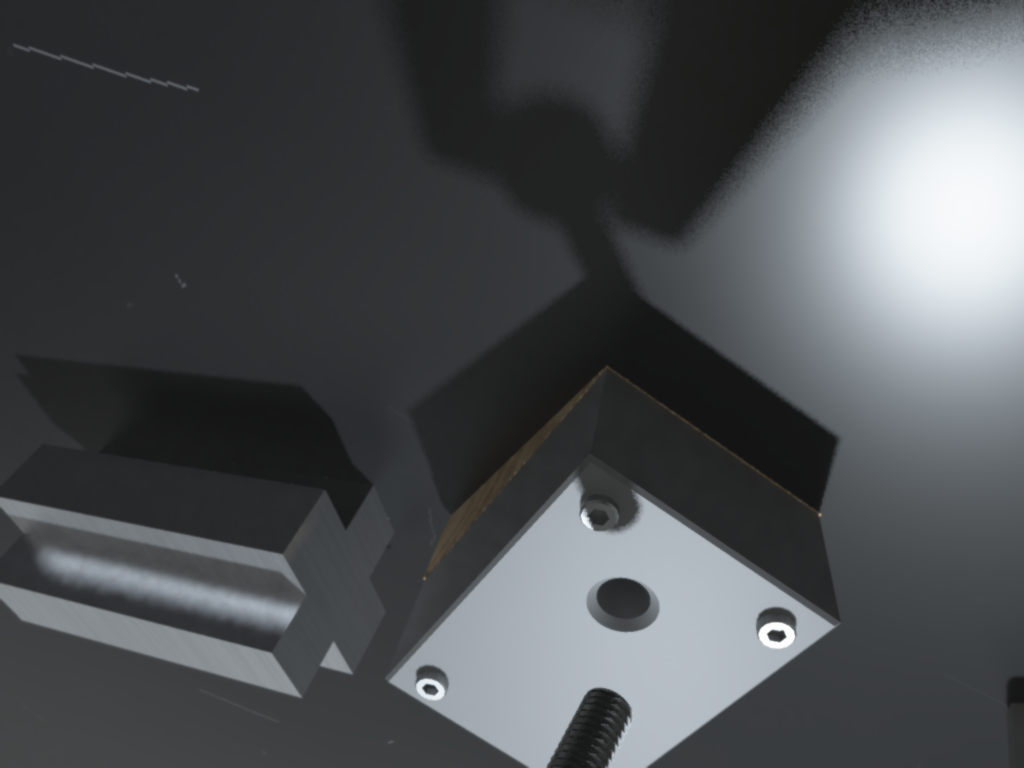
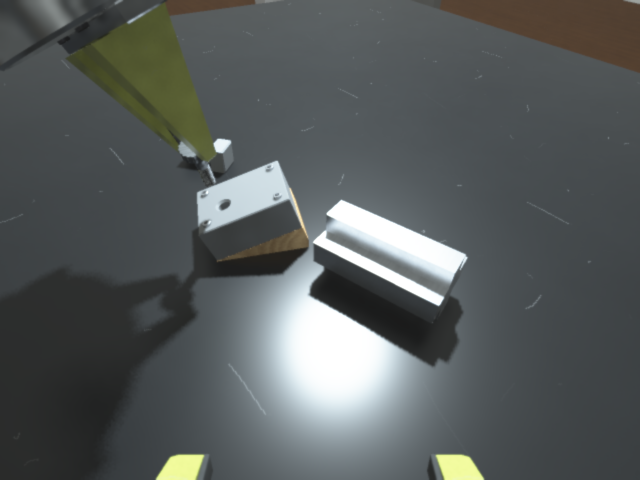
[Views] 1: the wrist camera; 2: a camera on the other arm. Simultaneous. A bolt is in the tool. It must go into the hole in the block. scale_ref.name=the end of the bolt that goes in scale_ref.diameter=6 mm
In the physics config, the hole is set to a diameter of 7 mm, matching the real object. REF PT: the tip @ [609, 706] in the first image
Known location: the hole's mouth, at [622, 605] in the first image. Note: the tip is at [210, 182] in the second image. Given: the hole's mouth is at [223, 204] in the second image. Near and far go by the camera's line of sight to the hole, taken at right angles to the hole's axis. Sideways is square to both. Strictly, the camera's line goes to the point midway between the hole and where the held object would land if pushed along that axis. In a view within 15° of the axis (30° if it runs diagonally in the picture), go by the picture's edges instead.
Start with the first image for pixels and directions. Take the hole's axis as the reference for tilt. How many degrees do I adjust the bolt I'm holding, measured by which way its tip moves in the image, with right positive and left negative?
-16.3°
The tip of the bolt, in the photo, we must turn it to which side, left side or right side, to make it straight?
left
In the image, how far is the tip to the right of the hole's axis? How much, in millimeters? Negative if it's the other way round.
-0.3
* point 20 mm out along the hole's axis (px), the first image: [608, 733]
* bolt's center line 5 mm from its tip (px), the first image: [592, 740]
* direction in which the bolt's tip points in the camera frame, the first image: [0.45, -0.44, 0.77]
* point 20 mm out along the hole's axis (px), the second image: [206, 177]
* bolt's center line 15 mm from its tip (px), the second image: [201, 163]
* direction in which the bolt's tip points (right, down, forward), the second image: [0.05, 0.53, 0.85]
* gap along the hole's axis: 16.2 mm
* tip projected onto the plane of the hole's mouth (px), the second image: [223, 204]
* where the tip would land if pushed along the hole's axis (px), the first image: [620, 605]
